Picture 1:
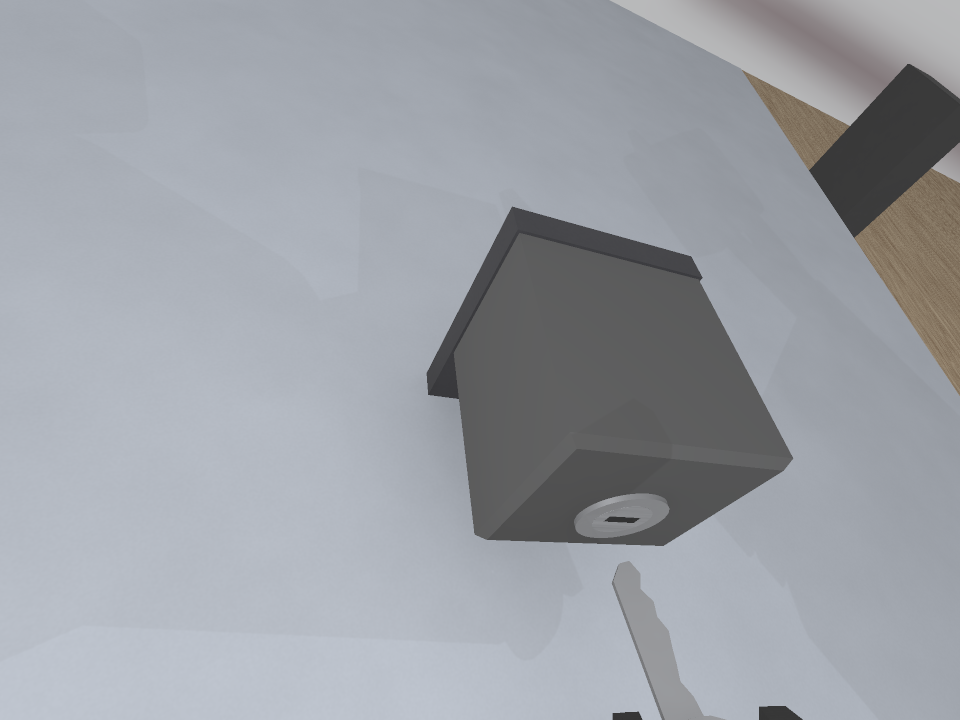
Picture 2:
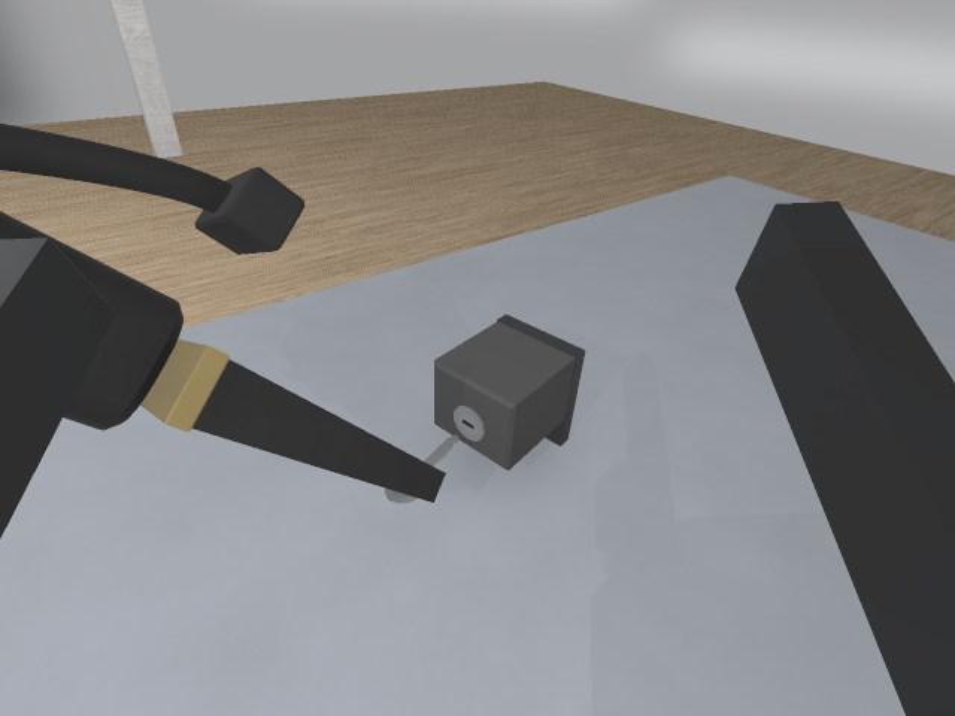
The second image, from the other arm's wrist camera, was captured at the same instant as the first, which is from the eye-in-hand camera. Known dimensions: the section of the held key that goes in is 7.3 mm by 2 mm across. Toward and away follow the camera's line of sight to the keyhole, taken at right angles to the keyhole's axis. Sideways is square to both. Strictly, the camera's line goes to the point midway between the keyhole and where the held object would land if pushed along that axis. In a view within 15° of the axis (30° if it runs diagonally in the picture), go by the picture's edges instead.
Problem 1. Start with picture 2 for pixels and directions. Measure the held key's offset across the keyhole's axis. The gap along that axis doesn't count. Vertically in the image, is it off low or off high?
Low
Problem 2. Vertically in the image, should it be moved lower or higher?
Higher
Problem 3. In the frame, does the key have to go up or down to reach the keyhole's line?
It has to go up in the frame.
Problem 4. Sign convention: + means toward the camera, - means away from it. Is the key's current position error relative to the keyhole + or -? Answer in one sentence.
The error is -.
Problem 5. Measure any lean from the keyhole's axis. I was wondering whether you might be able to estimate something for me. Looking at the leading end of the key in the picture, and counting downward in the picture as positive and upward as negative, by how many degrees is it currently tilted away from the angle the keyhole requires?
-6°
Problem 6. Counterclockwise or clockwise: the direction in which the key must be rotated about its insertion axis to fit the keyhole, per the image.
clockwise
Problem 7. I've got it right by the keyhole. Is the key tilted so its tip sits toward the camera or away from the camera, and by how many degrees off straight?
Tip away from the camera, 4°
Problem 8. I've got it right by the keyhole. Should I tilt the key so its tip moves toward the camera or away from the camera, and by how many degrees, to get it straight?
Tip toward the camera, 4°
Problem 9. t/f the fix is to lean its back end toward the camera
false
